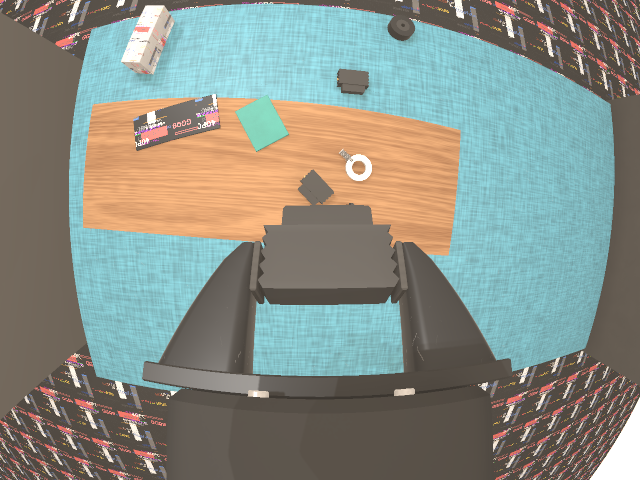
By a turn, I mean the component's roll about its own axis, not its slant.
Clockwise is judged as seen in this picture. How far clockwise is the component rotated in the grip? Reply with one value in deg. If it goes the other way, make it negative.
0.0
